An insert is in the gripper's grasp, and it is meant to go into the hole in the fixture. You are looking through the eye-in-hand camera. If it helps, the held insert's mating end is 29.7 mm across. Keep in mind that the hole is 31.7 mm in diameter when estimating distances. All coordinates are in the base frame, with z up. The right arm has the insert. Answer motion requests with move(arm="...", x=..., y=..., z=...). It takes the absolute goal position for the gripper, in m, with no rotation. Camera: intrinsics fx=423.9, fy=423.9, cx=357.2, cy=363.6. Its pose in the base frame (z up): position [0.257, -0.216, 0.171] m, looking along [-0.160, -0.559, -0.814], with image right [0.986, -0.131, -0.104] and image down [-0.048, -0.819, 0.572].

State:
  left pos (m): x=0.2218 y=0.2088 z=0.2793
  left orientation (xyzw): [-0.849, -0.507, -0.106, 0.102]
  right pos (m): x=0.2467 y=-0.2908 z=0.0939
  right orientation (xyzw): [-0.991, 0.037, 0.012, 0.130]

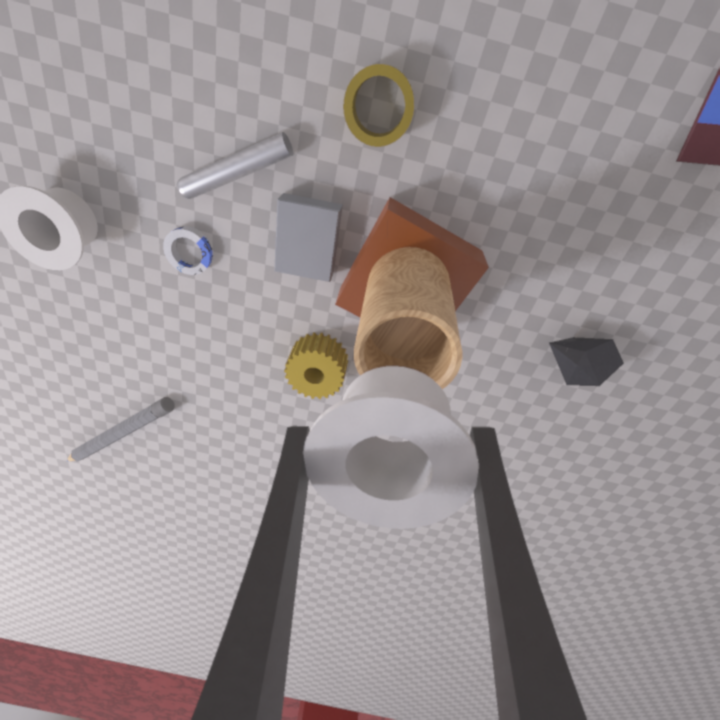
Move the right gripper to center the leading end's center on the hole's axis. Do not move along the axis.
move(arm="right", x=0.2491, y=-0.2990, z=0.0939)
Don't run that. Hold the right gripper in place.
move(arm="right", x=0.2467, y=-0.2908, z=0.0939)
